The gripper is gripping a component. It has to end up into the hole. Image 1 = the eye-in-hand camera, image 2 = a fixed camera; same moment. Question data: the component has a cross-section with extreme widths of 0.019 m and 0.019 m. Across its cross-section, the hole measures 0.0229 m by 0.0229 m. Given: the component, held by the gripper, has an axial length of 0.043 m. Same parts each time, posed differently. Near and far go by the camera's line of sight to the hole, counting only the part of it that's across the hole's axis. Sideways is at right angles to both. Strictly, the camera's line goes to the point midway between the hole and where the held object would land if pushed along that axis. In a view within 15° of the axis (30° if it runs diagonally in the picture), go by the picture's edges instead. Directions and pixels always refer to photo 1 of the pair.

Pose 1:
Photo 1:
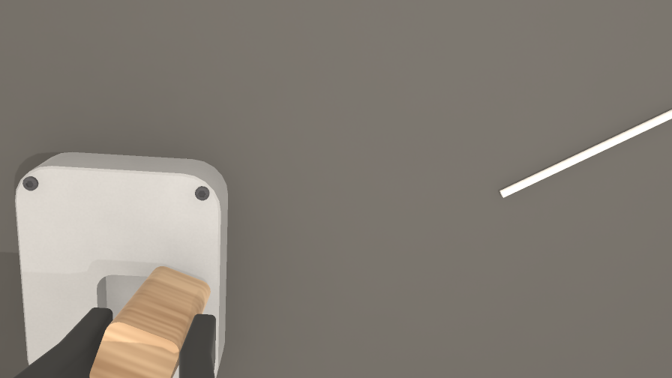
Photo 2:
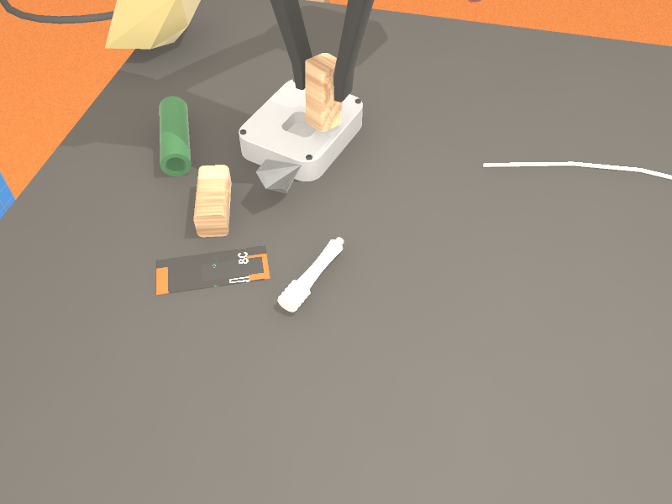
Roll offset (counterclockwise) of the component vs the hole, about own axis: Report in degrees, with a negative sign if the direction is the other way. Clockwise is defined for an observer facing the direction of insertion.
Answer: -19

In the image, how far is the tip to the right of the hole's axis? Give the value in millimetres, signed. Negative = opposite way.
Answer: 10.2
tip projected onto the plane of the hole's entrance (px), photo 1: [177, 295]
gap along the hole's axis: 3.5 mm

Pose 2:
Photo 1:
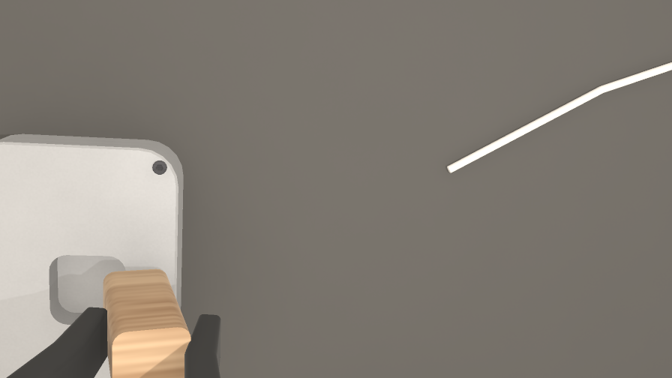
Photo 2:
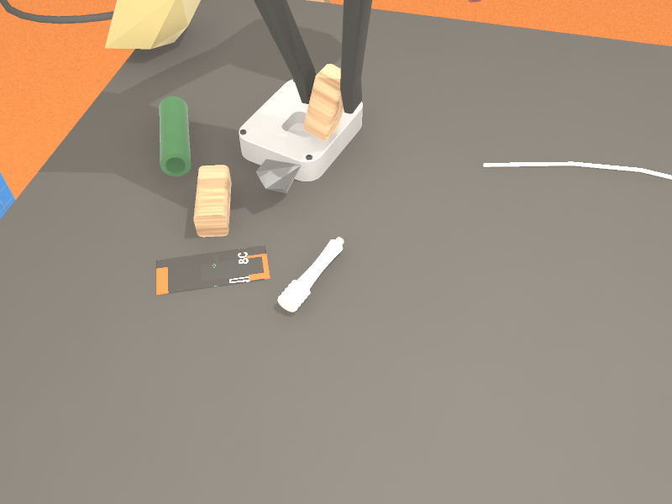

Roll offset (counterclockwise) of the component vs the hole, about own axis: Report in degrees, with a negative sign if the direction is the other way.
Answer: 0

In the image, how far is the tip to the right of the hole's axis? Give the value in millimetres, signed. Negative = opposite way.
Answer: 14.0
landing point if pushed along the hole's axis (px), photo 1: [137, 294]
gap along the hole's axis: 4.2 mm

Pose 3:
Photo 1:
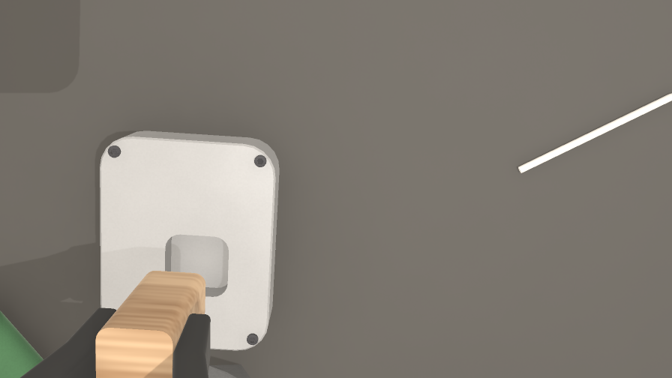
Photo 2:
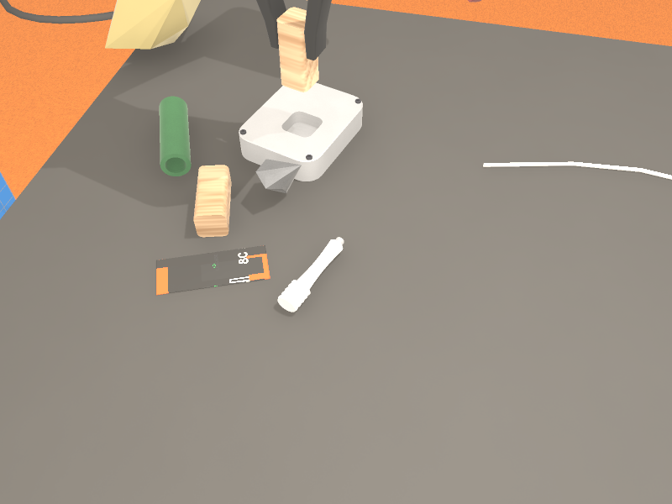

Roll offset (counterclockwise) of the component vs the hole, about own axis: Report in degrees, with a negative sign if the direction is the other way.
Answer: 0

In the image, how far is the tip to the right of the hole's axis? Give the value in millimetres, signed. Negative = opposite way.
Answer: 0.0
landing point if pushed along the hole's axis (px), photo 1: [196, 266]
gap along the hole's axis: 33.9 mm
